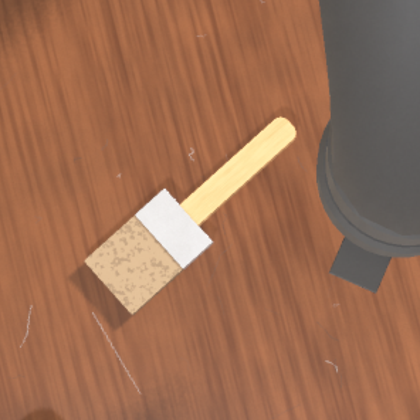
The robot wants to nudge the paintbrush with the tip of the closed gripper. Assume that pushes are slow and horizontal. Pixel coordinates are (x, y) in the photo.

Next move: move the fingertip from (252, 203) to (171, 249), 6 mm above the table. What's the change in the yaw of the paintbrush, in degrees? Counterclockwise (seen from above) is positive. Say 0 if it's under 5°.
-9
